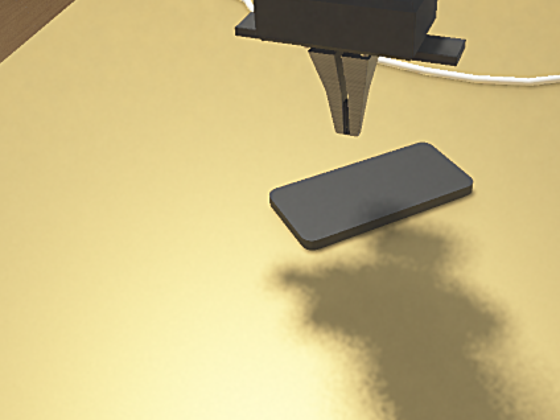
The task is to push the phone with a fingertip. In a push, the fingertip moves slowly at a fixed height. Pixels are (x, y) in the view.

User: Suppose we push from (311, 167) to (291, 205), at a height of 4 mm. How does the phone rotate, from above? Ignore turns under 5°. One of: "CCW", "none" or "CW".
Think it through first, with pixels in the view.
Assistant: In the view, it goes mostly down.
The center of mass is at (371, 191).
The push's line passes left of the center of mass.
Pushing down, left of the center of mass, turns it counterclockwise.
Answer: CCW
